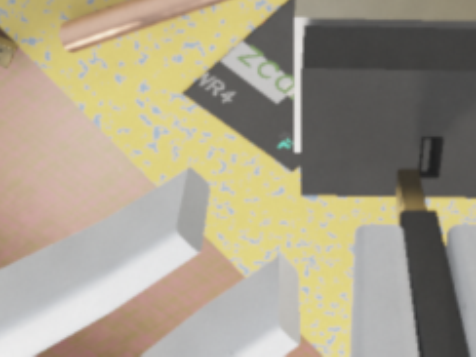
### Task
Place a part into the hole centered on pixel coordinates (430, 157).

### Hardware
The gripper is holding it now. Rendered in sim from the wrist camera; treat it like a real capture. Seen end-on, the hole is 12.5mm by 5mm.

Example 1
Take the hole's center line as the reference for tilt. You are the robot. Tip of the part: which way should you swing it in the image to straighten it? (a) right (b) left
a
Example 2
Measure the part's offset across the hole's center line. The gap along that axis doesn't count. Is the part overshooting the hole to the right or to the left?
left
